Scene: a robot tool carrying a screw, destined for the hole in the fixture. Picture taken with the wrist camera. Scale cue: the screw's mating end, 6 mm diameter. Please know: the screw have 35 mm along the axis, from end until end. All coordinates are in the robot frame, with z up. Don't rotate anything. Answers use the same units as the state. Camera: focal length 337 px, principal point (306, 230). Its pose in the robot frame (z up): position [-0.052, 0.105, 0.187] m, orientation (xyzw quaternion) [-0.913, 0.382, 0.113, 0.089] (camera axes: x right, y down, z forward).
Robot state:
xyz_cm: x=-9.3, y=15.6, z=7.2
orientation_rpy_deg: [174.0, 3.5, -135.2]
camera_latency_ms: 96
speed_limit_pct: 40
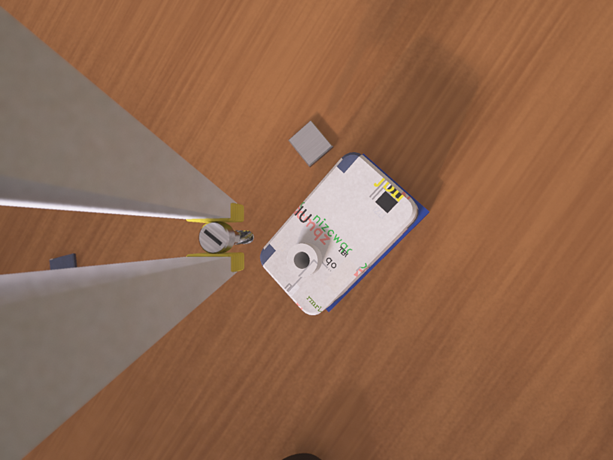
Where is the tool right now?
x=-9.3, y=15.6, z=7.2
